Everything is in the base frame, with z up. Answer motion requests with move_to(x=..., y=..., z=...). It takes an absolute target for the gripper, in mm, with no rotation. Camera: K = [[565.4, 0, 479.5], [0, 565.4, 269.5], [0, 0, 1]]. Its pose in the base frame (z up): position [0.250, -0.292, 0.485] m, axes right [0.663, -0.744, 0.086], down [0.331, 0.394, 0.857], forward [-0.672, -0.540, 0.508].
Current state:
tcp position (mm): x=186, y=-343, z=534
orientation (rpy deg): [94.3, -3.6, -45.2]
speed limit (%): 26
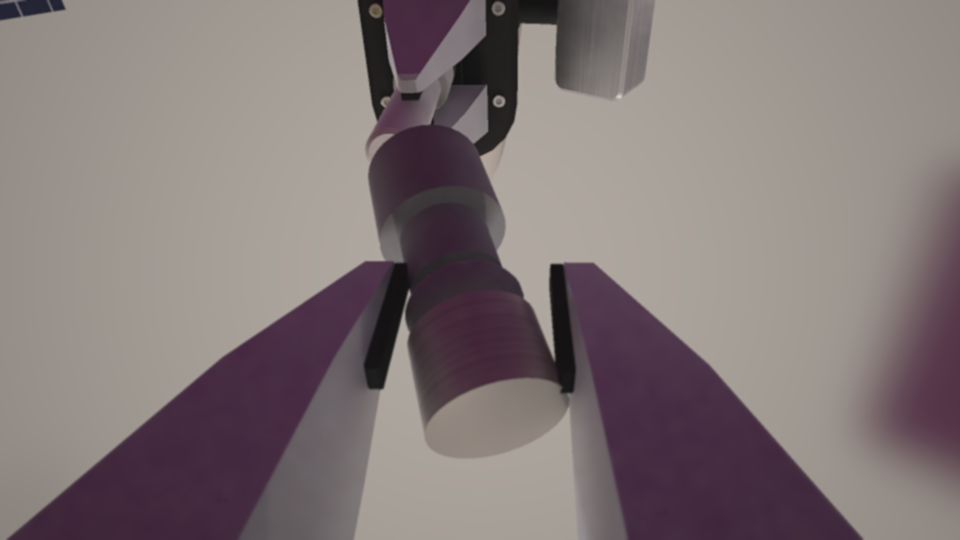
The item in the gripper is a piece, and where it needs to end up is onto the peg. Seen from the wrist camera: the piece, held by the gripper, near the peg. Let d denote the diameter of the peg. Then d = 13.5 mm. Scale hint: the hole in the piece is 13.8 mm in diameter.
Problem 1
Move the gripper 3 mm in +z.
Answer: move_to(x=186, y=-343, z=537)
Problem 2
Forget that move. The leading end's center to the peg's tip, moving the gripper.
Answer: move_to(x=158, y=-352, z=538)
